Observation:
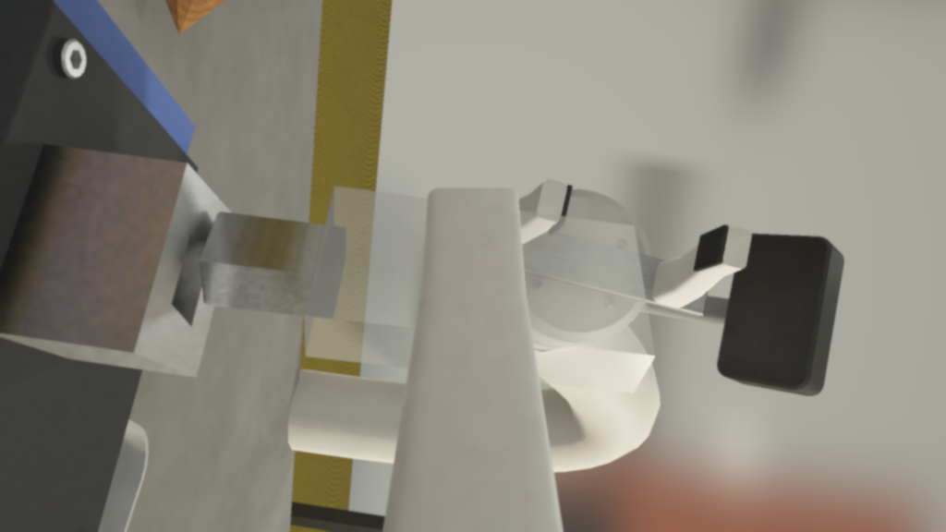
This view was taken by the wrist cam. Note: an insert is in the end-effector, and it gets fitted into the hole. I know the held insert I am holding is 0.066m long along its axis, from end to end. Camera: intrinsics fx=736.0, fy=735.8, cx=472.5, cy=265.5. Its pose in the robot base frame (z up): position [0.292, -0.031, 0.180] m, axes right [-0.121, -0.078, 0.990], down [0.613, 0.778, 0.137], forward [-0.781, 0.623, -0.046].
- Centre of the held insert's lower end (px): [211, 253]
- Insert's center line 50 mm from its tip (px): [536, 293]
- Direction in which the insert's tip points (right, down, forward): [-0.99, -0.12, -0.09]
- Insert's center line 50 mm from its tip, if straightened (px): [541, 299]
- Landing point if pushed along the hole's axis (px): [204, 252]

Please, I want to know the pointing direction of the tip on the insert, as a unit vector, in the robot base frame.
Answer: [0.11, -0.07, -0.99]

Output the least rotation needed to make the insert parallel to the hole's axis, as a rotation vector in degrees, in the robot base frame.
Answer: [4, 7, 0]

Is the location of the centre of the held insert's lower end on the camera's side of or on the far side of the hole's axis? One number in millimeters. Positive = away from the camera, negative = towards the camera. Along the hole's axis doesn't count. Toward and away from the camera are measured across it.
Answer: 3

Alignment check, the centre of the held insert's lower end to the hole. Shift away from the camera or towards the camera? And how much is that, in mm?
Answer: Towards, 3 mm

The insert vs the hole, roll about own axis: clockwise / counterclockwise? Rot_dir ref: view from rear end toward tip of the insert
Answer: Clockwise

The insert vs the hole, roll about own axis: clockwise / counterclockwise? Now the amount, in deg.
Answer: Clockwise, 25.5 deg

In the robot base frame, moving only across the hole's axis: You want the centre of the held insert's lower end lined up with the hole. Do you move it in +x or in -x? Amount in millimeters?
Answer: +x, 5 mm

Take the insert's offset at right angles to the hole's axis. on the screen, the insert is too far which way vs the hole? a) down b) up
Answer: b

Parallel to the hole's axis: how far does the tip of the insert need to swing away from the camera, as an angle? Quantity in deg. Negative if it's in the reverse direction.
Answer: 7.8
